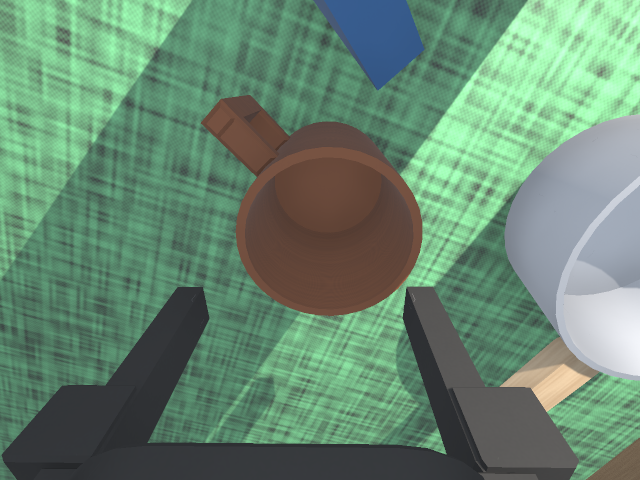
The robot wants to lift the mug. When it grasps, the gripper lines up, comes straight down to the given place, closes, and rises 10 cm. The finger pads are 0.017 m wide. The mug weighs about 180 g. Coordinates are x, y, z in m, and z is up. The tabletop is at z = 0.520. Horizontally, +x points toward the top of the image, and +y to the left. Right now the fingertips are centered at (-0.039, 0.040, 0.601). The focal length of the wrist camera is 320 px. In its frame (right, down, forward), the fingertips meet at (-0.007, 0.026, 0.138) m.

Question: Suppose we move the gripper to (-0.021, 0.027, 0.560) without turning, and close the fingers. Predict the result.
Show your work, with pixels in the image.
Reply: Open fingertips: (253, 225) and (415, 223)
Their height above the table: 0.040 m
Way in: clear.
The fingers overlap it by 0.043 m from their tips.
Width at the pads: 0.070 m
Once gripped, the pads press on it head-on.
Weight: about 180 g
Center of mass: (319, 193), 0.017 m horizontally from the middle of where it's gripped
The pads can hold that.
Answer: It's held firmly, and lifts cleanly.
